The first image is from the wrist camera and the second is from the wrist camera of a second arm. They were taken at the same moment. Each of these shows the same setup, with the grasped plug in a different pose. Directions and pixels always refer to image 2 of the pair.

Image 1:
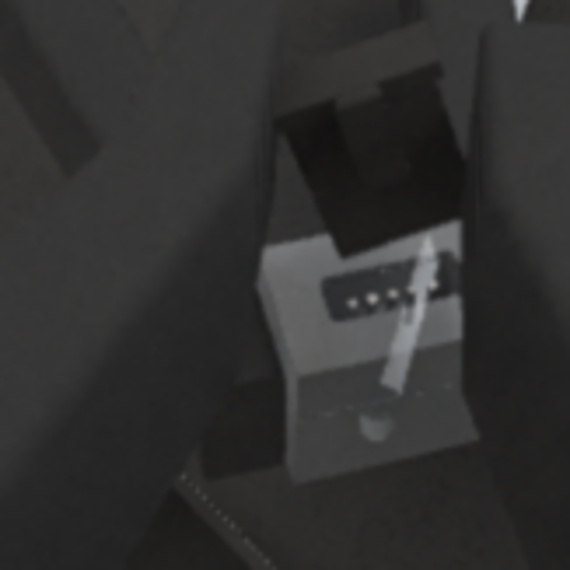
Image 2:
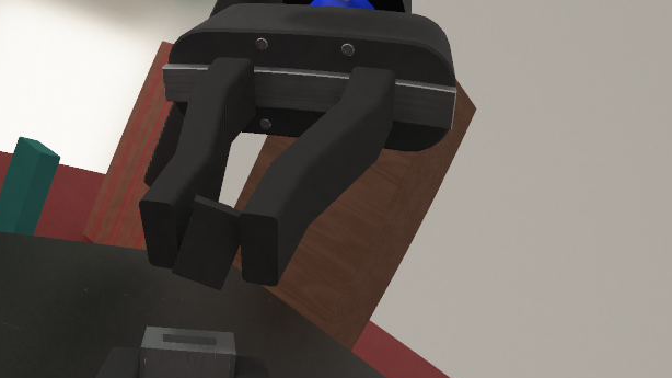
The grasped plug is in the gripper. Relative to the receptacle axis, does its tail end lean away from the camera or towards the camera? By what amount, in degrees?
Towards, 11°

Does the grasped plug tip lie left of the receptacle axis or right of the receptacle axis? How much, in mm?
Right, 0.7 mm

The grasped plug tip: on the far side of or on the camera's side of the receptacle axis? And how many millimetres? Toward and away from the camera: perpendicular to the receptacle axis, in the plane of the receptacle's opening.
Far side, 2.6 mm

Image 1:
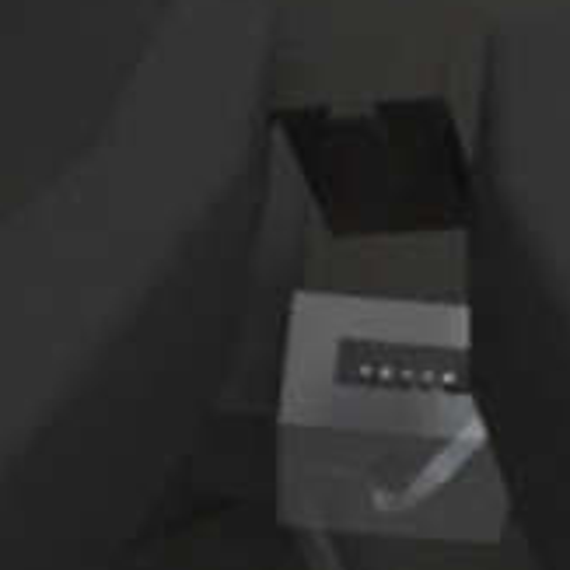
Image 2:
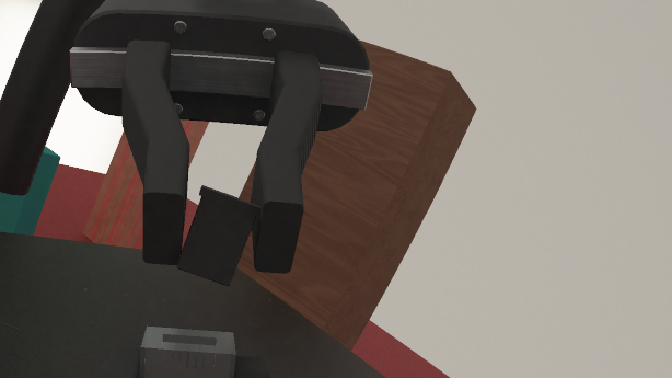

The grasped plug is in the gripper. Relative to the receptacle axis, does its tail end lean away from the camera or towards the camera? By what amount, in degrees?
Away, 1°

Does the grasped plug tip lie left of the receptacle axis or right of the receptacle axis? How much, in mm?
Right, 2.0 mm

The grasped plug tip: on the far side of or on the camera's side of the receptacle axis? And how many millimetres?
Camera's side, 5.1 mm

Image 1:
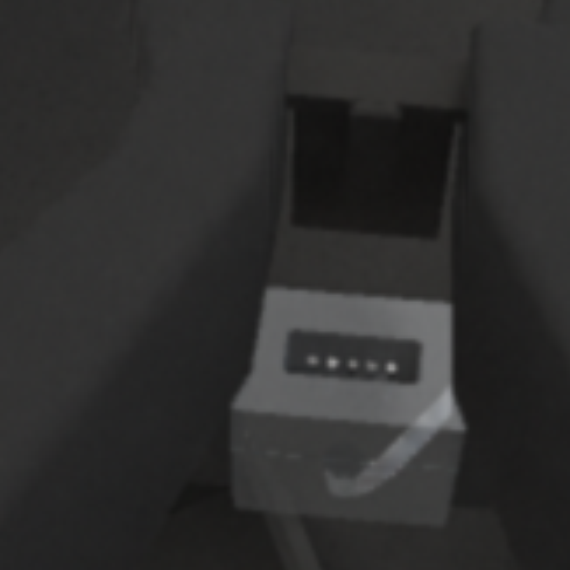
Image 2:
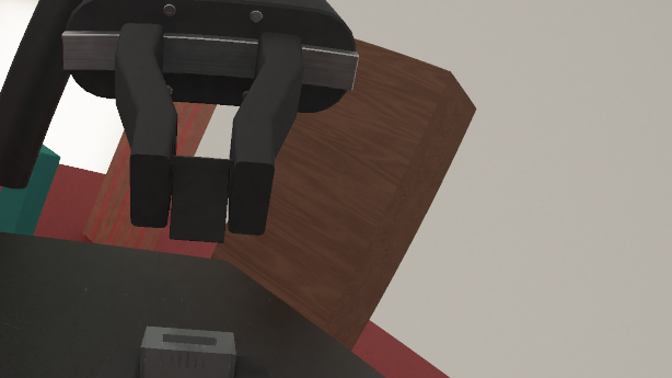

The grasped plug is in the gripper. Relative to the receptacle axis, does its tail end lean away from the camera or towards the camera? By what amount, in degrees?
0°

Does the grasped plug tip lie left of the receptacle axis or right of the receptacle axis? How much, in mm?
0.0 mm

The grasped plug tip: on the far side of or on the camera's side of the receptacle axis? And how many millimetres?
0.0 mm

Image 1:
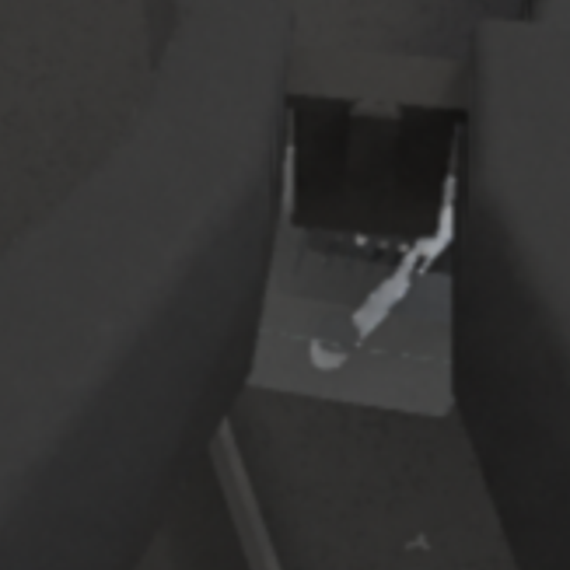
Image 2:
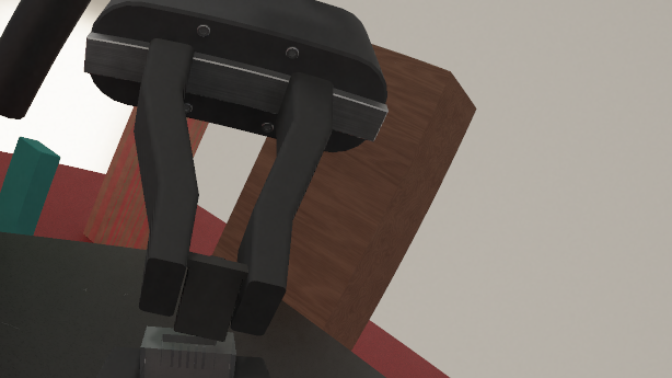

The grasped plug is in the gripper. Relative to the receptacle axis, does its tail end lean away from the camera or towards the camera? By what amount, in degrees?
Towards, 8°

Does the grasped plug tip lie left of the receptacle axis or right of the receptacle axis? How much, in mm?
Right, 2.3 mm

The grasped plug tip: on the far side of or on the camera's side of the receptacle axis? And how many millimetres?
Camera's side, 0.7 mm

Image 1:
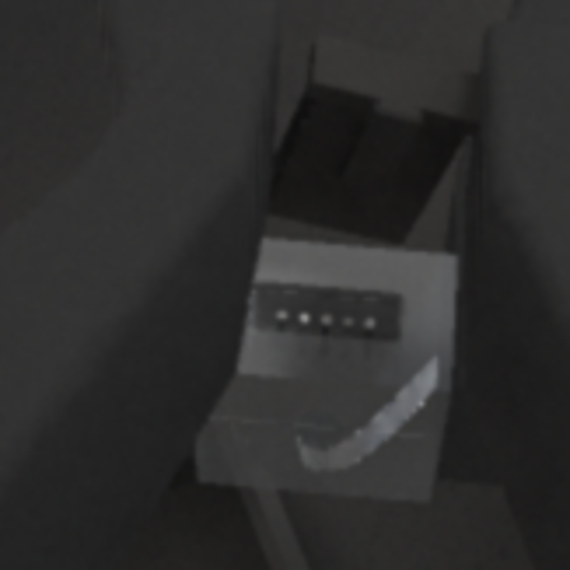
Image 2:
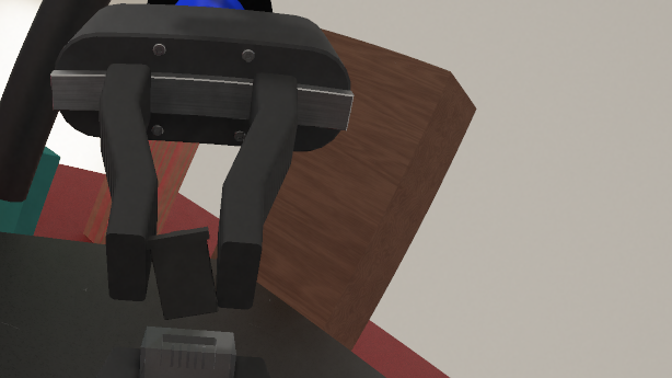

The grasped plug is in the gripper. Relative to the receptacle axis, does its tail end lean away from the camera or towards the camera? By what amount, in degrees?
Towards, 1°

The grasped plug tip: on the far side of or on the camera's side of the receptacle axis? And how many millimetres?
Camera's side, 5.0 mm

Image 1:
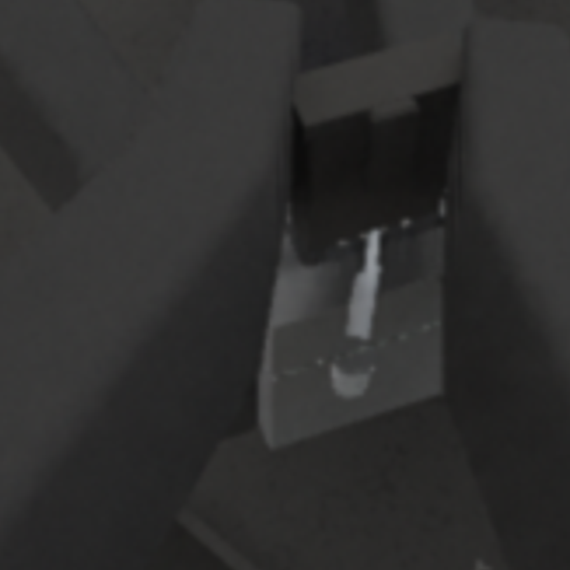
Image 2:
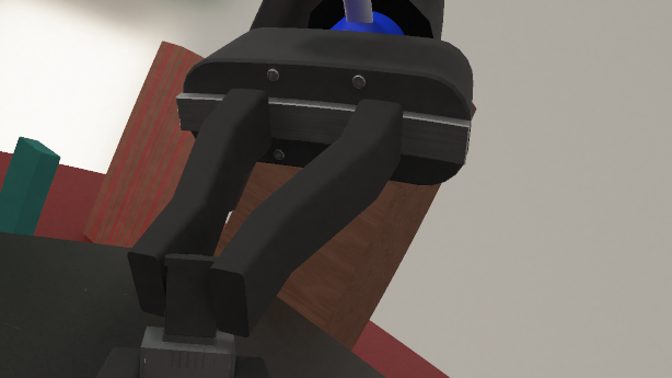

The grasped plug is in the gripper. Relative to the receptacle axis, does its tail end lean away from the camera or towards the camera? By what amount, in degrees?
0°

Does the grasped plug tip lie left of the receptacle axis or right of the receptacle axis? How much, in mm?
0.0 mm

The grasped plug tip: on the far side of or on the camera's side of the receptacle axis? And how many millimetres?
0.0 mm
